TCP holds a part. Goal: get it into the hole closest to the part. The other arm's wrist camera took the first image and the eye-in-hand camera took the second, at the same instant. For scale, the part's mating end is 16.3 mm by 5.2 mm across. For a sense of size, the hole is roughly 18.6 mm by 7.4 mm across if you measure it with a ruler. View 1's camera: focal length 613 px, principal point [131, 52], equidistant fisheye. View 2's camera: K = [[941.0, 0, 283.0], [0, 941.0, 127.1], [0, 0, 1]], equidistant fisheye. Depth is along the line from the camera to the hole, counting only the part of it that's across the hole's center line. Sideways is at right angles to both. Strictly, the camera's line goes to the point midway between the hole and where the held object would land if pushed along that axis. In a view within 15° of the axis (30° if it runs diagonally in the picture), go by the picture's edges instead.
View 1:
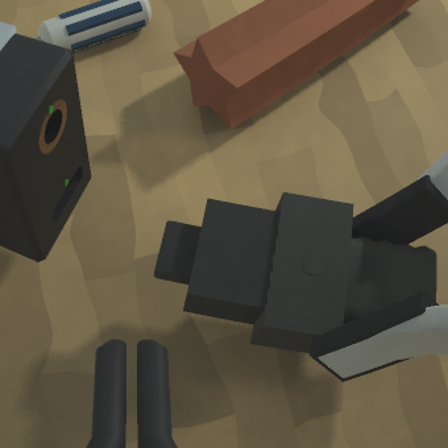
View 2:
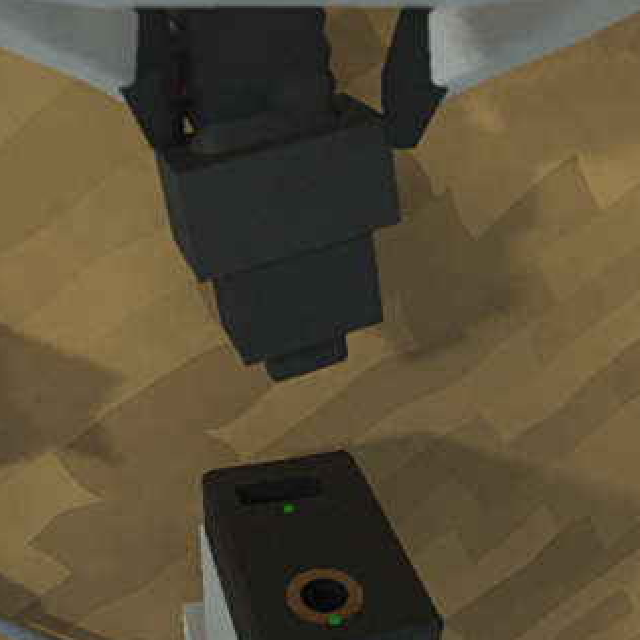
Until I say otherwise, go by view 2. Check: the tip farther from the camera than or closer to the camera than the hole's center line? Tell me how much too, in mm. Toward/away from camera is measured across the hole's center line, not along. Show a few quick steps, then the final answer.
View 2: tip at [308, 365], hole at [279, 489]
View 1: tip at [160, 248], hole at [68, 194]
Let g be the gap along the axis, d the offset away from view 2's camera, and s the offset to the right in view 2
s ≈ 5.3 mm
In view 2 it looks 24.8 mm out along the axis: 0.76 g + 0.65 d - 0.01 s = 24.8
In view 1 it looks 5.3 mm across the axis (down is positive): 0.68 d + 0.74 s = 5.3
Solving: g = 31.0 mm, d = 2.0 mm
=> farther, 2.0 mm
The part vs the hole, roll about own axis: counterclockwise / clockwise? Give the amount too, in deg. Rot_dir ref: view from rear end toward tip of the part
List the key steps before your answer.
Across its tip, its midline runs from [271, 377] to [344, 353]
Matched to the hole, that would run from [271, 376] to [345, 355]
So it's rolled about 4° counterclockwise
=> counterclockwise, 4°
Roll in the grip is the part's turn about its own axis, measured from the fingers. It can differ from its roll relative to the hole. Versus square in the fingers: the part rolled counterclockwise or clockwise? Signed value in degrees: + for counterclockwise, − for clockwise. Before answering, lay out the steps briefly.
Across its tip, its midline runs from [271, 377] to [344, 353]
Square in the fingers, that would run from [269, 370] to [347, 360]
So it's rolled about 19° counterclockwise
=> 19
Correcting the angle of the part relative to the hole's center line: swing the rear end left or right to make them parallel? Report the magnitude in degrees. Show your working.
Tip at [308, 365]
50 mm back along its center line: [267, 130]
If it were straight, that would be at [314, 126]
The difference has a component of 47.1 px left
At about 5.64 px/mm, that's 47.1 / 5.64 = 8.4 mm
Its rear end leans asin(8.4 / 50) = 10° that way, so its tip points right
=> right, 10°
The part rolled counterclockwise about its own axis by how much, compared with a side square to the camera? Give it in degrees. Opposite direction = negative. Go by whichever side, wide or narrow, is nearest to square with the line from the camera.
15
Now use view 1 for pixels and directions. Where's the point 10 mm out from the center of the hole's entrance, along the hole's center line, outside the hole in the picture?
[99, 206]
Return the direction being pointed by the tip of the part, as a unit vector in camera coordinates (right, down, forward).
[-0.97, -0.18, 0.16]
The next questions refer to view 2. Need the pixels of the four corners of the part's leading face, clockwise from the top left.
[267, 371], [339, 348], [348, 359], [275, 383]
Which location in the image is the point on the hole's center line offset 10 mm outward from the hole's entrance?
[280, 453]
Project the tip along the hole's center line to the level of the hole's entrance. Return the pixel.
[304, 484]
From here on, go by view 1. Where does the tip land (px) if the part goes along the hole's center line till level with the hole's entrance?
[59, 210]
